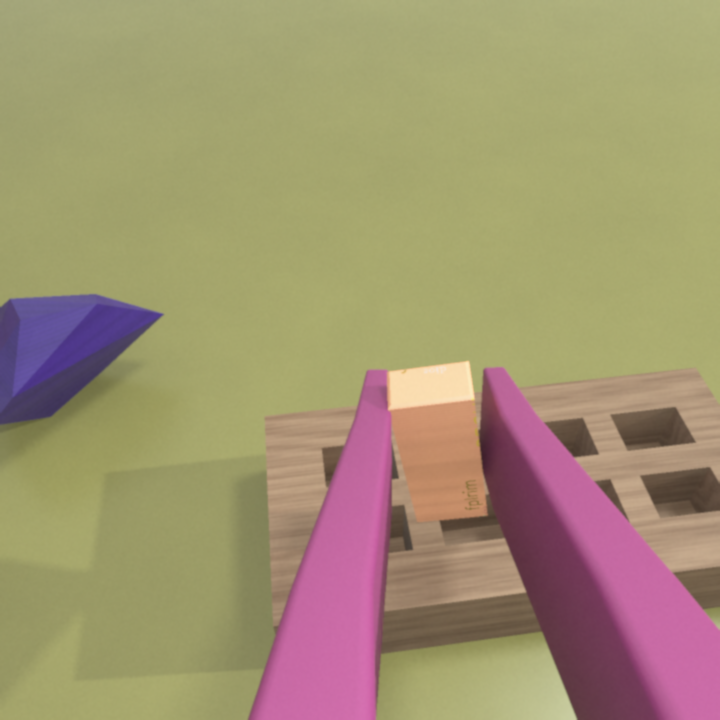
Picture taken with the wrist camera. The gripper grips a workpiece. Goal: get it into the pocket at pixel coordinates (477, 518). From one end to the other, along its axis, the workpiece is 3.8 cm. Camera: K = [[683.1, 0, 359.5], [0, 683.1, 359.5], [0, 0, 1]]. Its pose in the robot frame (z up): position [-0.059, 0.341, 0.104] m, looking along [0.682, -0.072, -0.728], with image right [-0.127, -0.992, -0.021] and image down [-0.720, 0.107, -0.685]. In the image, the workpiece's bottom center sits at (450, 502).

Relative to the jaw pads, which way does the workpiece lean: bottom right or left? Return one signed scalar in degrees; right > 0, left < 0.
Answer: +9.6

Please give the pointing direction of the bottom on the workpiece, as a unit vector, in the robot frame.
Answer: [-0.02, -0.17, -0.99]

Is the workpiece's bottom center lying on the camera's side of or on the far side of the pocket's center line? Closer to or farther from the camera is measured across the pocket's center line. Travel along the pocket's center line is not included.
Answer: camera's side

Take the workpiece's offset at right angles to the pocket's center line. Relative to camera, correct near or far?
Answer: Far

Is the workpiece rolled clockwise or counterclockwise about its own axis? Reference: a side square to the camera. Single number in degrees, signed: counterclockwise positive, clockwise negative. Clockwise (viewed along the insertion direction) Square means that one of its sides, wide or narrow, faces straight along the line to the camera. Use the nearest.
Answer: -3.9

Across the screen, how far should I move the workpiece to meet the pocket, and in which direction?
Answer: 6.1 mm to the right

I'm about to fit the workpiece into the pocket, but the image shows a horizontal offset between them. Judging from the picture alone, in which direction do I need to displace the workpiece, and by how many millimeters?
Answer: Right, 6.1 mm.

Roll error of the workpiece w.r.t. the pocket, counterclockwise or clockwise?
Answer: clockwise

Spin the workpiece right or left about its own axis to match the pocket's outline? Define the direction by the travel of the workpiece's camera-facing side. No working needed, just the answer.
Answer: right

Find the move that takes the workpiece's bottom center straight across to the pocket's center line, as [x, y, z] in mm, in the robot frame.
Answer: [0.4, -6.7, 0.0]

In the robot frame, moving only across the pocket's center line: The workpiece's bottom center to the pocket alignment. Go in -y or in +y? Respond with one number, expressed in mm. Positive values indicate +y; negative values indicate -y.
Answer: -6.7

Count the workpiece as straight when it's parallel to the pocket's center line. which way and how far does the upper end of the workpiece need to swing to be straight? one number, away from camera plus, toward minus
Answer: +2.5°

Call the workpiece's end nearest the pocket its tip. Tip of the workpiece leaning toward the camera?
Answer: No

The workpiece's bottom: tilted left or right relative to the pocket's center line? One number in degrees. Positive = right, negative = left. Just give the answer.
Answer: +9.5

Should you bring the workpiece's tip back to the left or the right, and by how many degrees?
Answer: The left, 9.5°

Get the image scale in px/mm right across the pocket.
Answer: 4.8

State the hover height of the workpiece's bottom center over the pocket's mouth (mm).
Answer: 8.5 mm

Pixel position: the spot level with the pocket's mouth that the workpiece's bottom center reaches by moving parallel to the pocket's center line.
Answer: (447, 523)
